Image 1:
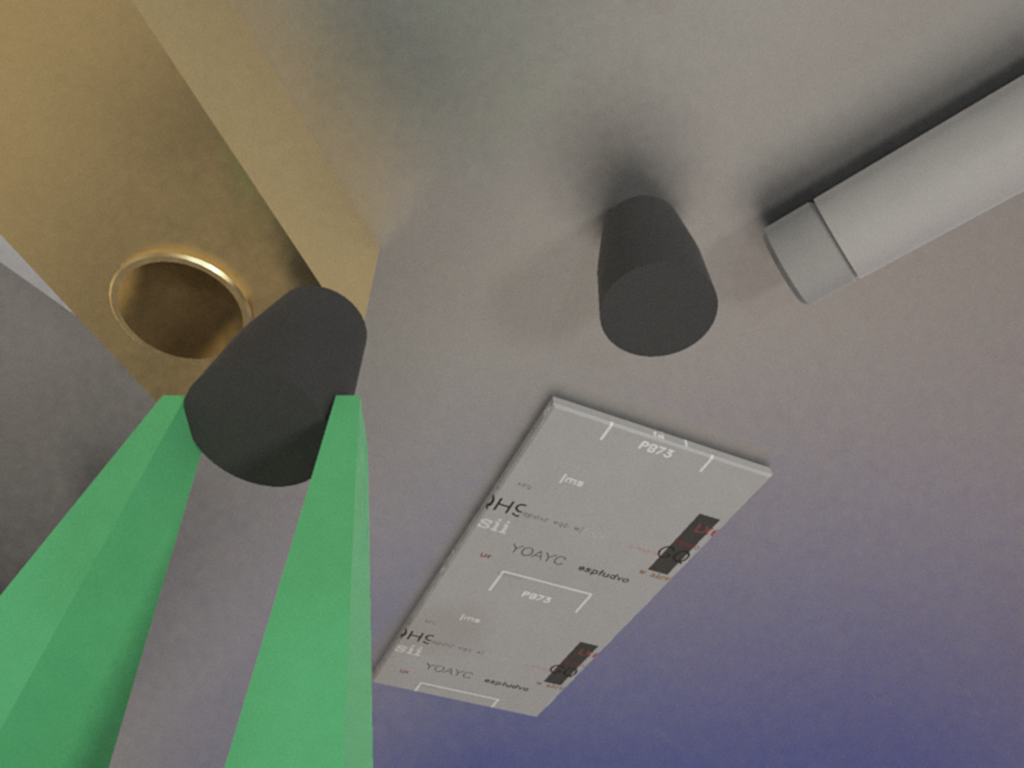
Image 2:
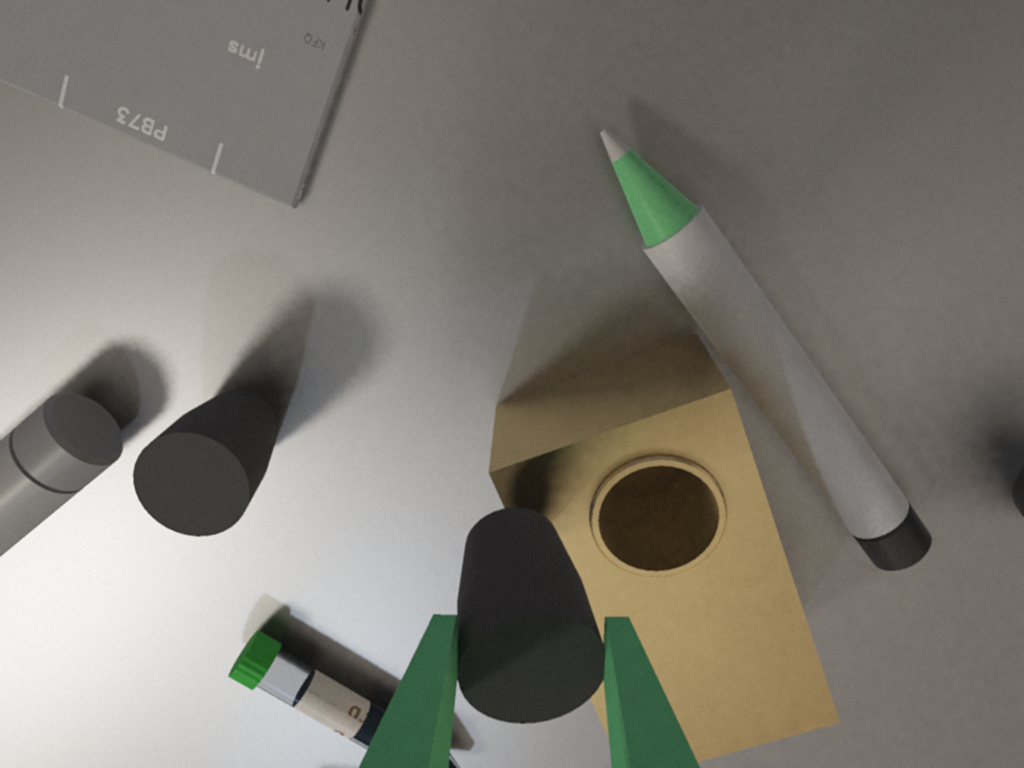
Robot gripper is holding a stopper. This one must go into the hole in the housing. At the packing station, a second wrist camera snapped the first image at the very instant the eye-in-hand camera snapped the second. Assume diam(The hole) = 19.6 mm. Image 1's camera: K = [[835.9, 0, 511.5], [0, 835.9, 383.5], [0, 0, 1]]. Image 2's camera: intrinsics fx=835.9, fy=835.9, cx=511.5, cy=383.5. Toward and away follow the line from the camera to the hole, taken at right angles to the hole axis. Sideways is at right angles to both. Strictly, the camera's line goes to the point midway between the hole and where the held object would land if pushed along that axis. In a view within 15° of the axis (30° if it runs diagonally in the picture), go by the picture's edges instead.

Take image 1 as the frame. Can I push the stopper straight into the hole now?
No. Tilt the stopper's back end 10 degrees right and 3 degrees to the far side, pivoting on its leading end. Shift the stopper 20.4 mm left and 12.1 mm to the far side. Then guide it straight in.
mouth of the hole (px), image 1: (181, 312)
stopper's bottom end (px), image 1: (320, 327)
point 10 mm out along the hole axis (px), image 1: (161, 352)
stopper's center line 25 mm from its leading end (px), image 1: (259, 426)
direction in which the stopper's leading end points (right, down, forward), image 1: [0.13, -0.57, 0.81]
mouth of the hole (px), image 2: (658, 519)
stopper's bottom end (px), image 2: (511, 545)
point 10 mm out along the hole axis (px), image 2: (667, 553)
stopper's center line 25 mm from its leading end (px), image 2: (532, 667)
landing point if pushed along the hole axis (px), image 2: (512, 526)
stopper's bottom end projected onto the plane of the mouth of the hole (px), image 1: (326, 305)
